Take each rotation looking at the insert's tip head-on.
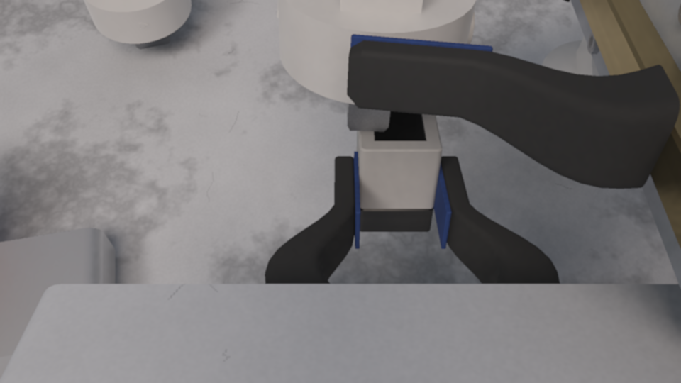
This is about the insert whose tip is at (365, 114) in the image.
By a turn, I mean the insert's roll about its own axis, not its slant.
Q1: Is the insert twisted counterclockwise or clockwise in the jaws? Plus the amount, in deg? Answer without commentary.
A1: clockwise, 8°
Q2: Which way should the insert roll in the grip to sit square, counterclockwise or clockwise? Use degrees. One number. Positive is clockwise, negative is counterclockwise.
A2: -8
